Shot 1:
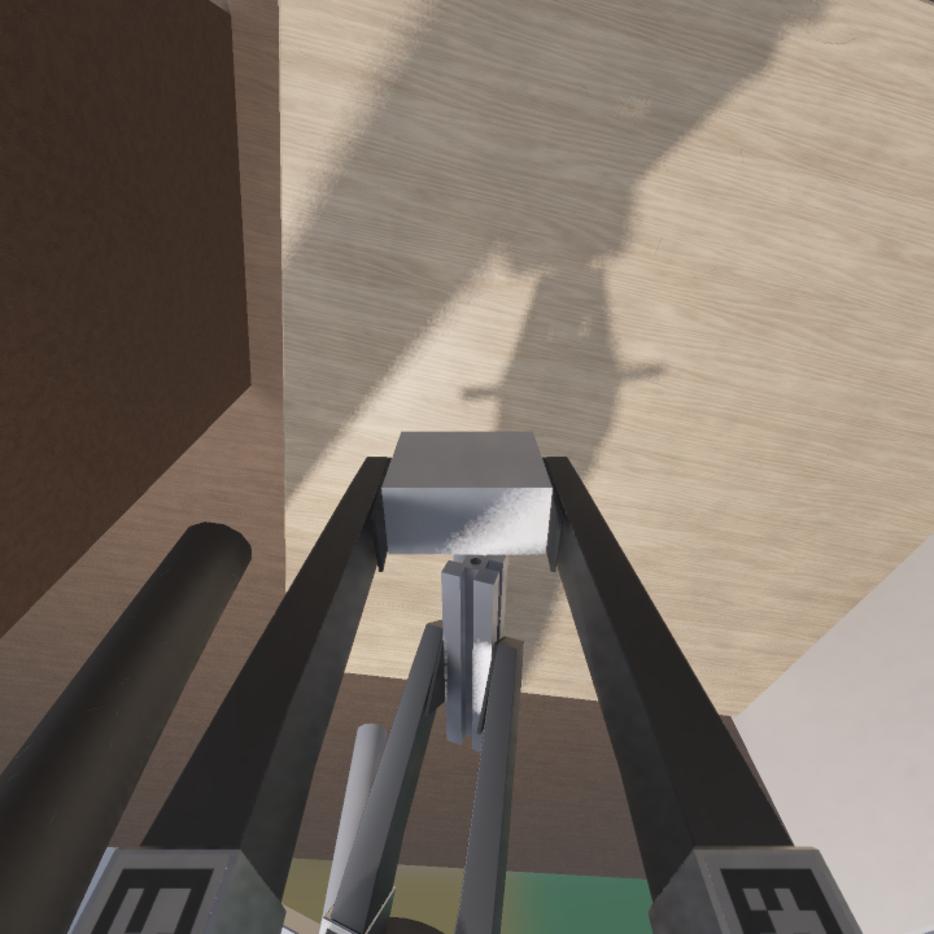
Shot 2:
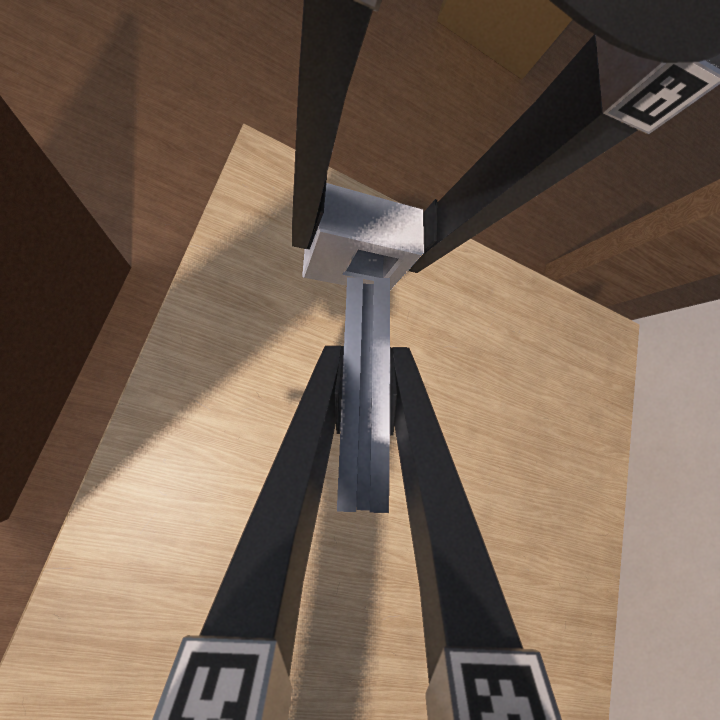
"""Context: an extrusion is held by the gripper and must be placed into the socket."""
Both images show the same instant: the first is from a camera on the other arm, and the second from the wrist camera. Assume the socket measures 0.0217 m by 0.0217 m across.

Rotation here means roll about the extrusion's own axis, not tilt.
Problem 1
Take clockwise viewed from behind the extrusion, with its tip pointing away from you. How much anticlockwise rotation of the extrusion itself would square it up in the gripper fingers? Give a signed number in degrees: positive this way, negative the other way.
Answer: 0
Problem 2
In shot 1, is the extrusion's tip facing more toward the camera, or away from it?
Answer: toward
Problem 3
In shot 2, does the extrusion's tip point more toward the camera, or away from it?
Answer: away
